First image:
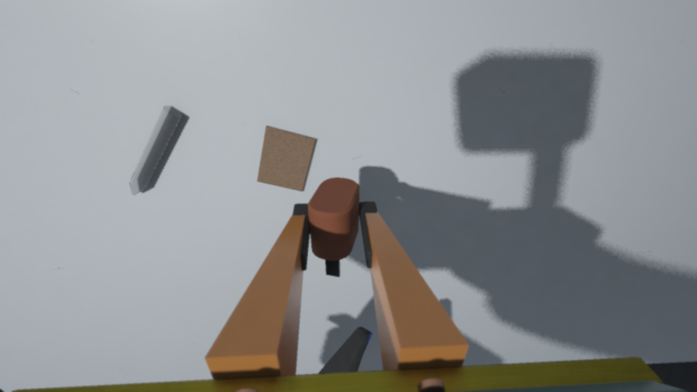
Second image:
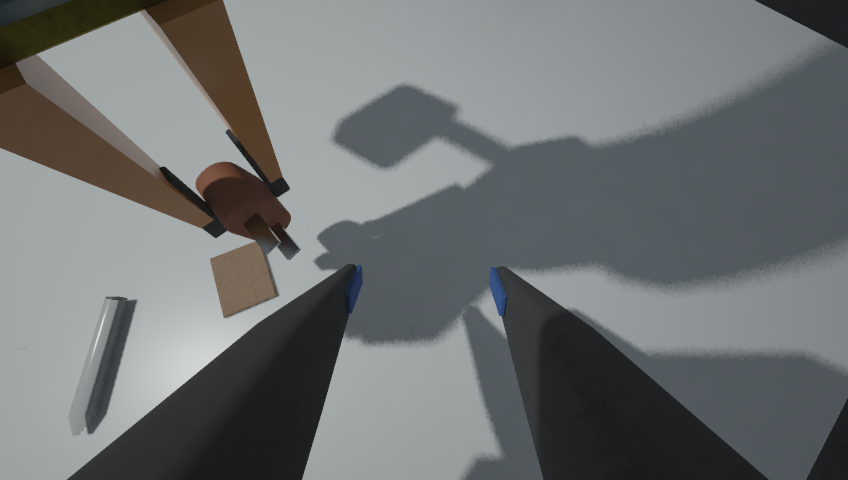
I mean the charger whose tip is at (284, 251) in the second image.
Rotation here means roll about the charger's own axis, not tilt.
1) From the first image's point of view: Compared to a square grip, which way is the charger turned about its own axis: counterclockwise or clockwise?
clockwise

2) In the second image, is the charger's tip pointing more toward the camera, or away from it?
toward

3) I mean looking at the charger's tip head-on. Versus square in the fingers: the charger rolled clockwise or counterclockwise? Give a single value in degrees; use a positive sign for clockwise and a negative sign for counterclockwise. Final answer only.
-16
